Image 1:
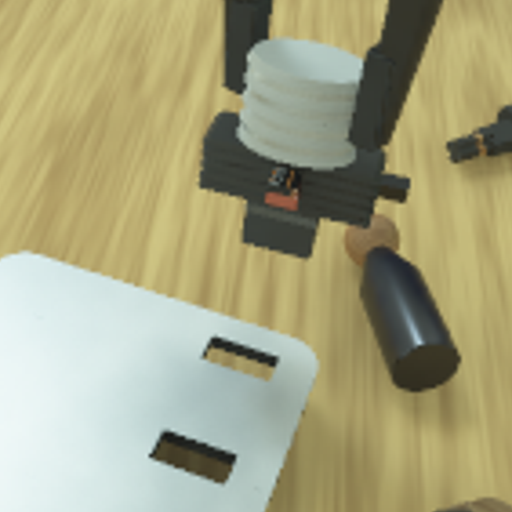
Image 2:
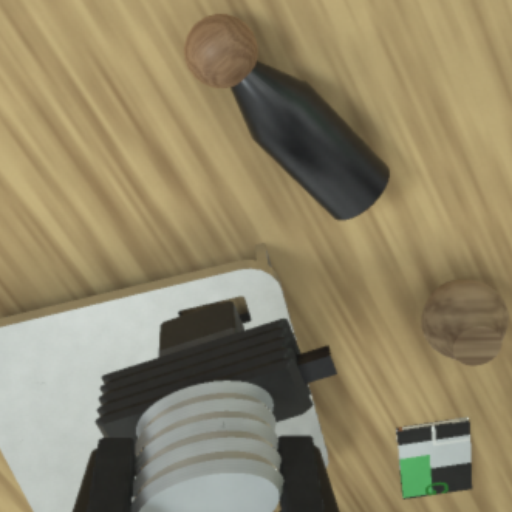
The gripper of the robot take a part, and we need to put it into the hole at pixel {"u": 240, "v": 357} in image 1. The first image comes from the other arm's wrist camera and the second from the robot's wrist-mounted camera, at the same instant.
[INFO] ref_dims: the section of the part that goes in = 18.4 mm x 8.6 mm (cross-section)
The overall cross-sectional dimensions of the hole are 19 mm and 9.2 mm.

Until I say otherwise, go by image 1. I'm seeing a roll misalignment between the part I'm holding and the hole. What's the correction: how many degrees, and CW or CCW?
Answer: 4.9° CW
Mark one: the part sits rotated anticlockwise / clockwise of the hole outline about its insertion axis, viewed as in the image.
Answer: anticlockwise
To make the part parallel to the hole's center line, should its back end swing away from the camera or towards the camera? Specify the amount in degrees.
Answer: 0.7° away
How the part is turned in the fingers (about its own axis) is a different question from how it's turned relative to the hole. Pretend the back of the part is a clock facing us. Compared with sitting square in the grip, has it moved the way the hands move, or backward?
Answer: It has moved backward, 20.3°.
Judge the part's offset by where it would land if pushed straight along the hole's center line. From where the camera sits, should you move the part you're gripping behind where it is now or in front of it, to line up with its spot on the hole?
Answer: In front
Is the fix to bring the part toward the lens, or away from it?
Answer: Toward the lens, 17 mm.
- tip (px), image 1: (278, 241)
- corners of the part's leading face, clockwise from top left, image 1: (249, 223), (314, 240), (308, 259), (241, 242)
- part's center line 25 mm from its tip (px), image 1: (292, 163)
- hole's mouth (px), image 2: (214, 316)
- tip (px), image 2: (202, 324)
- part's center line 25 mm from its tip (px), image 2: (204, 398)
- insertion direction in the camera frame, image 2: [-0.04, -0.45, 0.89]
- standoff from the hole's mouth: 27 mm
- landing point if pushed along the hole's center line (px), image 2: (201, 263)
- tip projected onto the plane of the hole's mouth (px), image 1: (265, 315)
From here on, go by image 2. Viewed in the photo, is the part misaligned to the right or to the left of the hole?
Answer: Left
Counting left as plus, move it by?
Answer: -3 mm
